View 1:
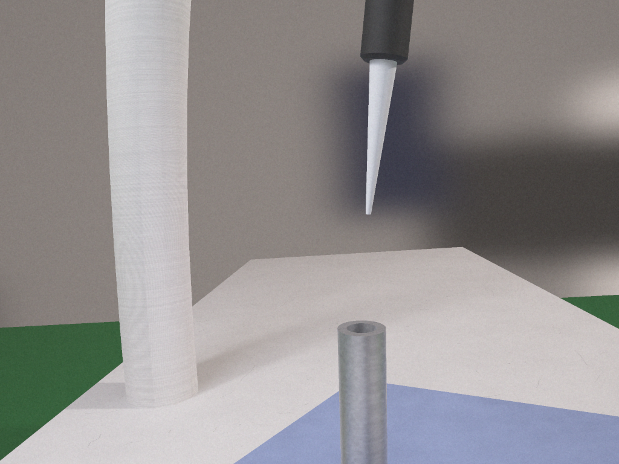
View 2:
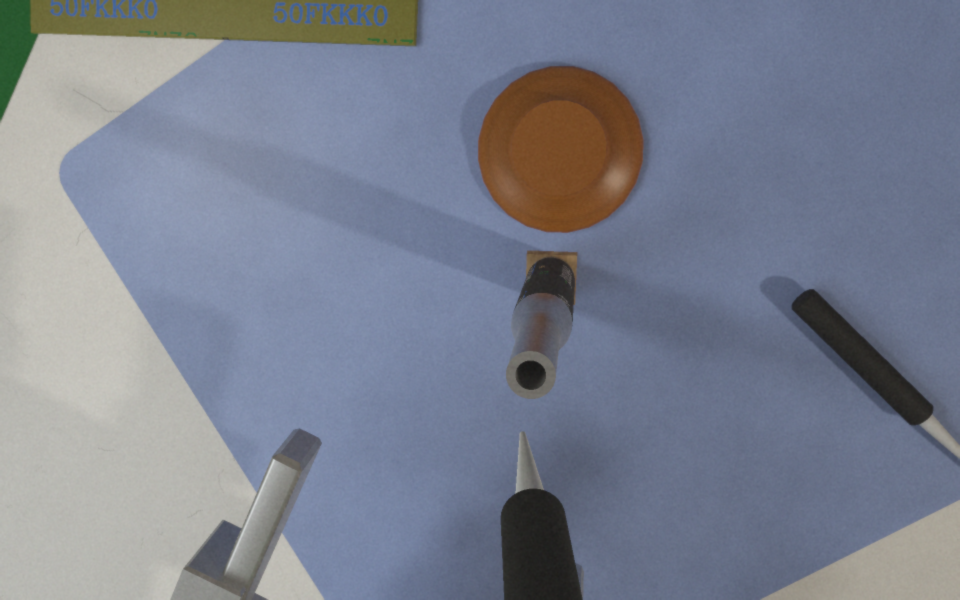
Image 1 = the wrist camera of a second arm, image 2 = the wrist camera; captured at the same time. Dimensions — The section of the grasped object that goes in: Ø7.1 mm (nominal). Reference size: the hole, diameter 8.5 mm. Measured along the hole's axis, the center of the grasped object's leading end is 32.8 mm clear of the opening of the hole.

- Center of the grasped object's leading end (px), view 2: [522, 434]
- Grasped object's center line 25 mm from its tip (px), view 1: [377, 119]
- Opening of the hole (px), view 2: [530, 375]
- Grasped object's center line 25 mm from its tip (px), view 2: [528, 481]
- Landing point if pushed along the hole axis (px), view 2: [531, 390]
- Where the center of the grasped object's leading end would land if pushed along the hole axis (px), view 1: [370, 332]
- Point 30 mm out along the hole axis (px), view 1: [359, 223]
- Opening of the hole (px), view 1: [361, 328]
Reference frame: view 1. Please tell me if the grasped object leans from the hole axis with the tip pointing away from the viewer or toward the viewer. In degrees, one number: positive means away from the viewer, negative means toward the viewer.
-2.4
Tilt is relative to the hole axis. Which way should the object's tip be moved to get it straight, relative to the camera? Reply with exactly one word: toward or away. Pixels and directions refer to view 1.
away
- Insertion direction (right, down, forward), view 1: [0.03, 0.99, 0.16]
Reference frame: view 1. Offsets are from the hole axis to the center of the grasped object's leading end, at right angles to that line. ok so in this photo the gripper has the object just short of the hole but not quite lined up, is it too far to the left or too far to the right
too far to the right
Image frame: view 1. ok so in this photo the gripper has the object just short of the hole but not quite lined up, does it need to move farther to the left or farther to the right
farther to the left
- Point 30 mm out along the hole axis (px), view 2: [522, 412]
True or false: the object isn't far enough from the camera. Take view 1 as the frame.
True
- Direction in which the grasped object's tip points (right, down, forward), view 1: [-0.09, 0.99, 0.13]
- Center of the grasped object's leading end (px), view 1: [368, 214]
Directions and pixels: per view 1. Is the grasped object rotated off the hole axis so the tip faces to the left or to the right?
Left
